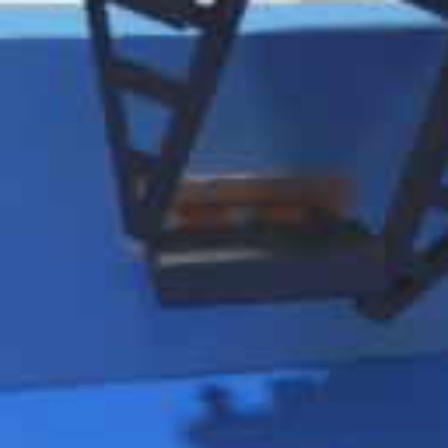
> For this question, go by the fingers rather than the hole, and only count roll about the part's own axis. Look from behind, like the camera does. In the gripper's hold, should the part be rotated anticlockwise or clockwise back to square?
It should be rotated clockwise by 23 degrees.
